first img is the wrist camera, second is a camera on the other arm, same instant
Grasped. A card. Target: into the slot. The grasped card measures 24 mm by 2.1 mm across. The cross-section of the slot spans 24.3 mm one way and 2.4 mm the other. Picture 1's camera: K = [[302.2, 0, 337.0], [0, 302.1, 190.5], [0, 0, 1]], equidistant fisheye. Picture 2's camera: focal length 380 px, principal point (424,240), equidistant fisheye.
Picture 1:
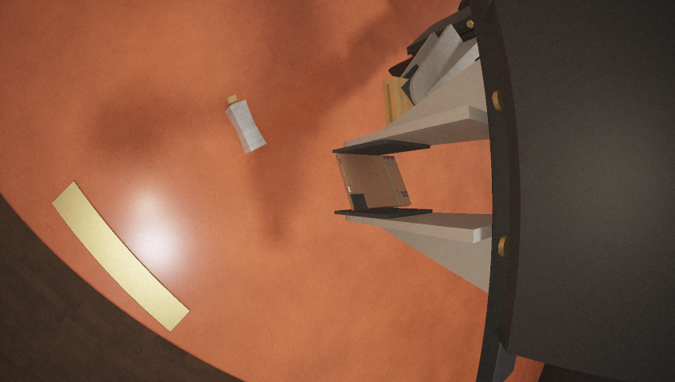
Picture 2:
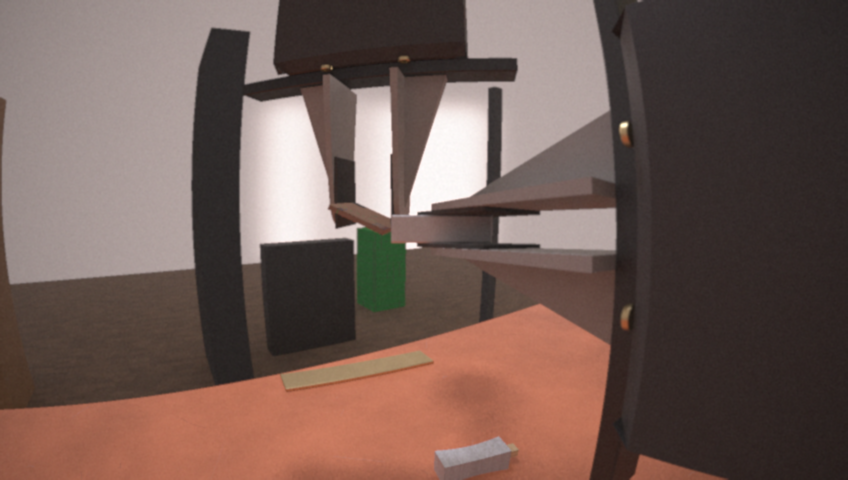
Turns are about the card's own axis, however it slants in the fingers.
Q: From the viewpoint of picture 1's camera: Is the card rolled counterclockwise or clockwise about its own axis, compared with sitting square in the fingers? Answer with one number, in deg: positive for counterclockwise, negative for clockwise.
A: 24
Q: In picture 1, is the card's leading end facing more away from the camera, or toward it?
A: away
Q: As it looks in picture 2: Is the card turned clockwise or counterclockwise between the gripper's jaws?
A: clockwise
